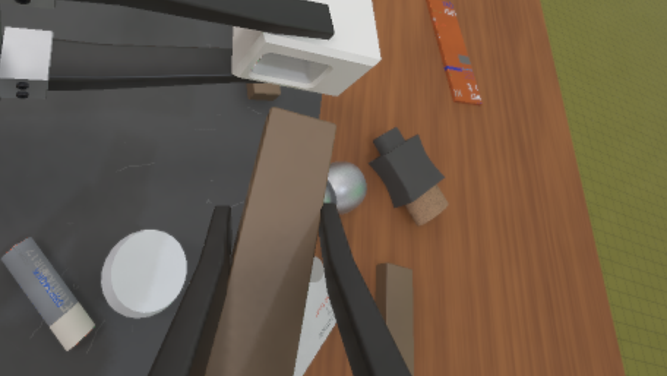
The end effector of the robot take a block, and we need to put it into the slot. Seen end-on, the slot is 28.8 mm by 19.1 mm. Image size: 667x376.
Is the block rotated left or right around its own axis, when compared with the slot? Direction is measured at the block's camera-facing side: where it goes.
Left
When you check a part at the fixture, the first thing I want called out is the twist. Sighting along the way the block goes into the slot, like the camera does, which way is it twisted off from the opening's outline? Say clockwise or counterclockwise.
counterclockwise
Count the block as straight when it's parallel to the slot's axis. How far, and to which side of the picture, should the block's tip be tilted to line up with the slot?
14° to the left
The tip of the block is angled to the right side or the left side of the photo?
It is angled to the right side.
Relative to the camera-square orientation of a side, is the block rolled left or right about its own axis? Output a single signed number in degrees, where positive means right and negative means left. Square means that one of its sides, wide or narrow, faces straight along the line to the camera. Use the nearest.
+8
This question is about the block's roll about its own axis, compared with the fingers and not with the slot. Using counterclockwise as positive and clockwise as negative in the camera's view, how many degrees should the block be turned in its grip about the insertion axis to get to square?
+10°
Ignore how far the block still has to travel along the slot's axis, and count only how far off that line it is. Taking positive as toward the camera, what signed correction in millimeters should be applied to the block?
-6 mm
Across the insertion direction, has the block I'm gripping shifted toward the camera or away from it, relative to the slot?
It has shifted toward the camera.
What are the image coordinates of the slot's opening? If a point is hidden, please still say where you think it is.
(290, 71)
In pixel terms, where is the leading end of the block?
(300, 120)
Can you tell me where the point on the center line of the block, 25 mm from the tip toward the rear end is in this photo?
(286, 186)
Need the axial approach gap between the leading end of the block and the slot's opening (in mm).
25
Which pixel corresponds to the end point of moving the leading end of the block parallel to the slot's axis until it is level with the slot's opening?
(297, 64)
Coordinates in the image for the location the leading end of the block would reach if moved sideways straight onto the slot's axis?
(292, 126)
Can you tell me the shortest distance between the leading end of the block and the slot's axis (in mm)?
6
